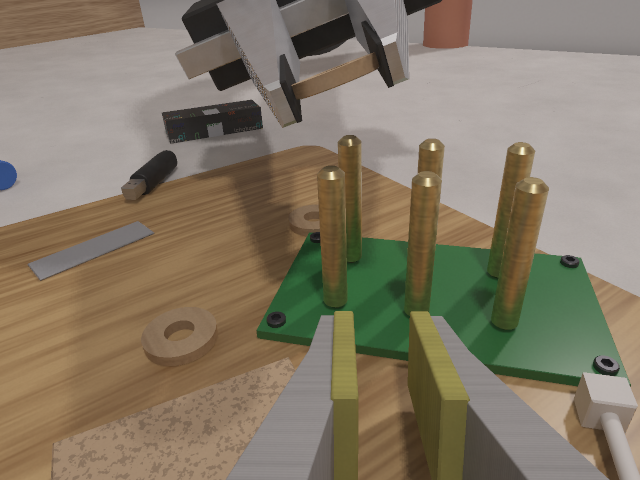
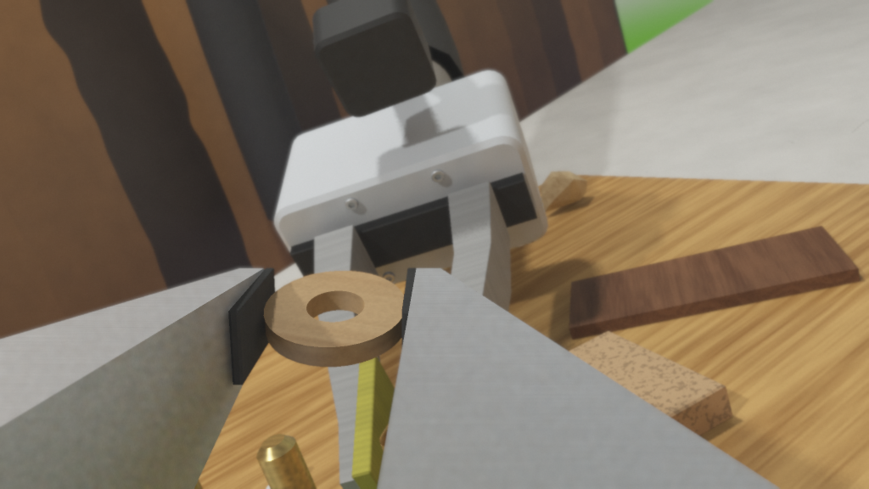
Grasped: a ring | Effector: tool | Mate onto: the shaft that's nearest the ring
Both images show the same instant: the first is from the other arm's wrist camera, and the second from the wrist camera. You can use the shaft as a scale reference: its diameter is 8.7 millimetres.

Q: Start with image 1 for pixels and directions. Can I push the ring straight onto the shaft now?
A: No. Swing the ring's upper end 18.4 deg right and 9.9 deg closer to the camera, pivoting on its lower end. Shift the ring 3 mm left and 3 mm closer to the camera. Then slide it straight on.
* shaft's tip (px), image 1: (330, 168)
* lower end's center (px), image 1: (337, 83)
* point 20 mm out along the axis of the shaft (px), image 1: (328, 103)
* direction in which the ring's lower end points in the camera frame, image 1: [0.35, 0.88, 0.33]
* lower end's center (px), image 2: (336, 325)
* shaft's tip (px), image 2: (397, 425)
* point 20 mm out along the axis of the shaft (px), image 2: (362, 335)
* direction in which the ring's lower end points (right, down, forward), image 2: [0.00, 0.88, 0.47]
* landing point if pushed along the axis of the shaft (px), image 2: (381, 438)
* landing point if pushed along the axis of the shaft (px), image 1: (339, 164)

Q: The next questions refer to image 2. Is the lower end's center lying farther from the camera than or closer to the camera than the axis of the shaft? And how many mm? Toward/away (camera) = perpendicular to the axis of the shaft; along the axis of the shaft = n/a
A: closer, 2 mm

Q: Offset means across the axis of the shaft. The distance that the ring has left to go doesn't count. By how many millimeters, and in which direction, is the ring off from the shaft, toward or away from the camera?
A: 2 mm toward the camera

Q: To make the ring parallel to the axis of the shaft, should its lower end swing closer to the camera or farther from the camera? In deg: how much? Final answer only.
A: closer, 15.0 deg
